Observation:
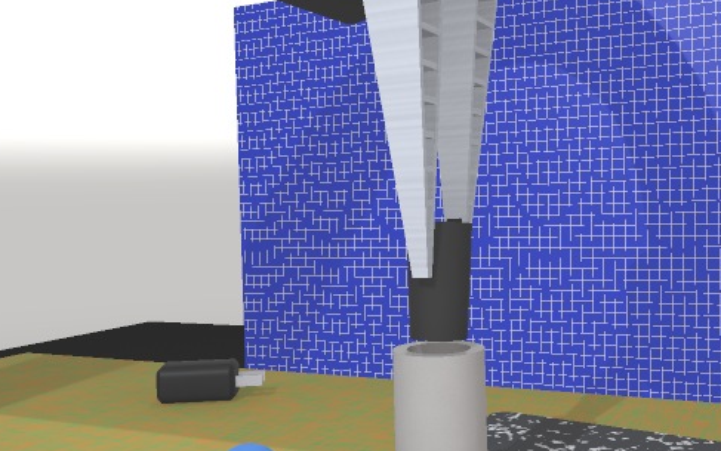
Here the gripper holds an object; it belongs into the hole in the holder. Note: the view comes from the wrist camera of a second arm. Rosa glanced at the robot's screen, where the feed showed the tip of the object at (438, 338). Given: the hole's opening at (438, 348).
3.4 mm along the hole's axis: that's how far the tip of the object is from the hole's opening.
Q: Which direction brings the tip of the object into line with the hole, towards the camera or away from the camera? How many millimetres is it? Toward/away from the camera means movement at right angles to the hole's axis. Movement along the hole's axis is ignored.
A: Can't tell exactly from this view: somewhere between 8 mm towards and 5 mm away. I'd look again from closer, or from another side.
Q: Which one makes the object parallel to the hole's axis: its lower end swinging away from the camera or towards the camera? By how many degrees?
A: away, 3.7°
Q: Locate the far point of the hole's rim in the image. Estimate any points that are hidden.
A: (438, 342)
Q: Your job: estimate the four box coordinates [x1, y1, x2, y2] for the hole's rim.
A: [406, 342, 470, 354]
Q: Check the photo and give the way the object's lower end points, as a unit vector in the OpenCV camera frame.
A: [0.00, 1.00, -0.04]
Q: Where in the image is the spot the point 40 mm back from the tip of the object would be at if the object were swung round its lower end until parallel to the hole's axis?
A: (435, 225)
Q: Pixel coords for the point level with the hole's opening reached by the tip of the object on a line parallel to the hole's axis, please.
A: (439, 348)
